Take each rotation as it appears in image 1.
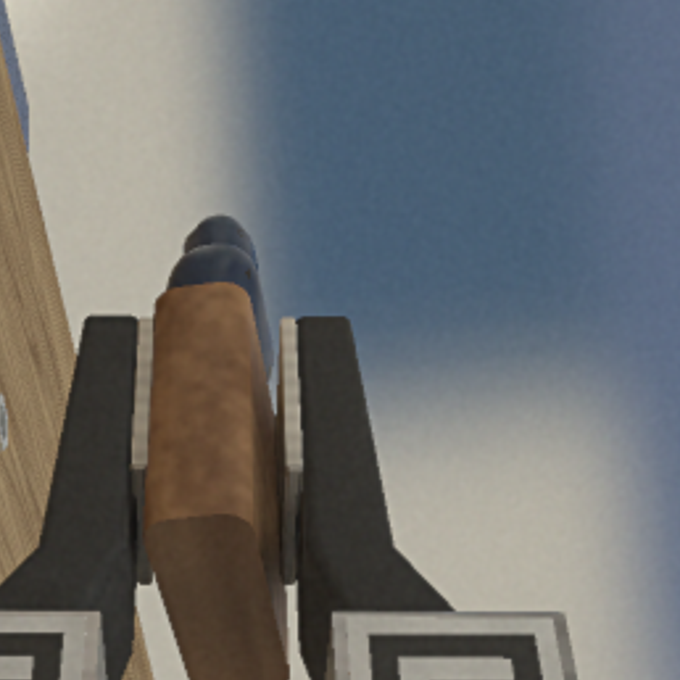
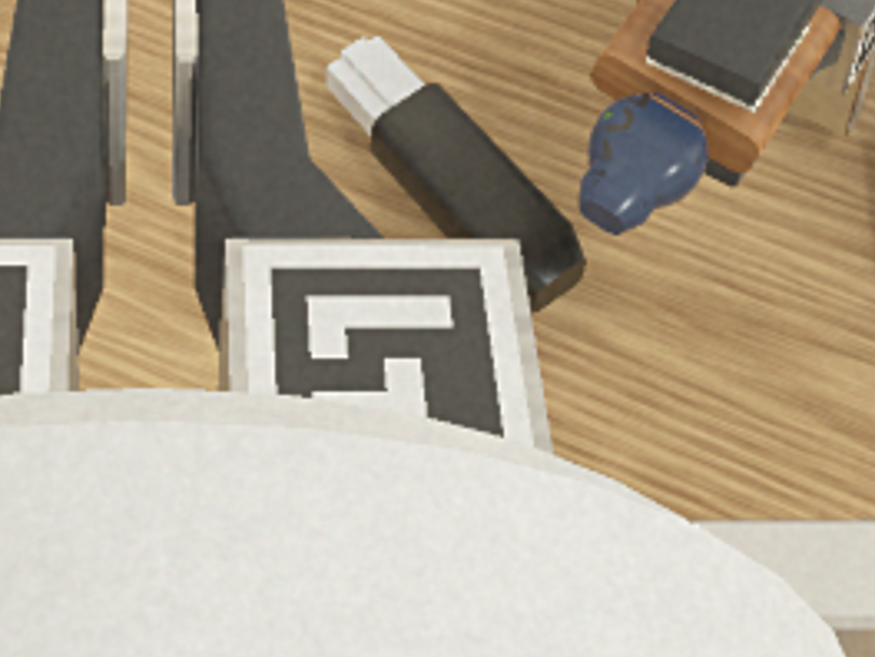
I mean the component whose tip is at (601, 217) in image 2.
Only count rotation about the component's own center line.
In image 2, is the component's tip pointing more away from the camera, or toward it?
Toward

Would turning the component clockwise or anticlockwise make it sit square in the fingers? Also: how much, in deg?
10° clockwise
